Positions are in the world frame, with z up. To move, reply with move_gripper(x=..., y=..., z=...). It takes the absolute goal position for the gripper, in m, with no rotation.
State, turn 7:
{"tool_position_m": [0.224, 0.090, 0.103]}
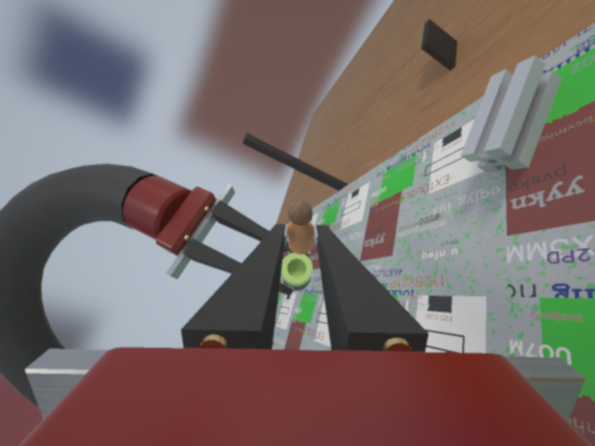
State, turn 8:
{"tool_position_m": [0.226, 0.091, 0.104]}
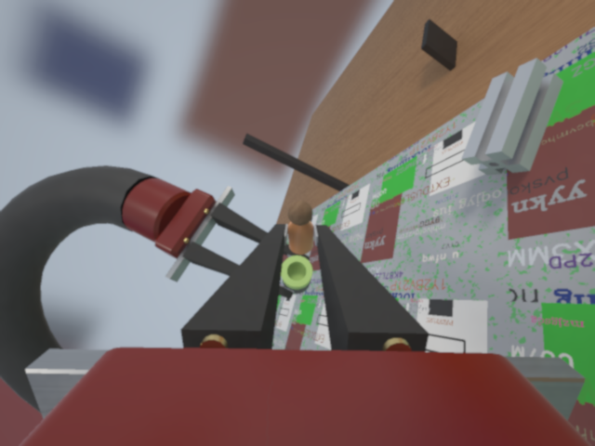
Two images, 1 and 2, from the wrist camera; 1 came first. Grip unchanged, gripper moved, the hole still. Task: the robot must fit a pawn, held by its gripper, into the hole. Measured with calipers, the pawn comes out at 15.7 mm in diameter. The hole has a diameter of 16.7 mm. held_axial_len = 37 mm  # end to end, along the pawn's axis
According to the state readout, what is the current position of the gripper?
[0.226, 0.091, 0.104]
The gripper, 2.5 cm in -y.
move_gripper(x=0.226, y=0.066, z=0.104)
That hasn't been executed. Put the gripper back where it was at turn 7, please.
move_gripper(x=0.224, y=0.090, z=0.103)
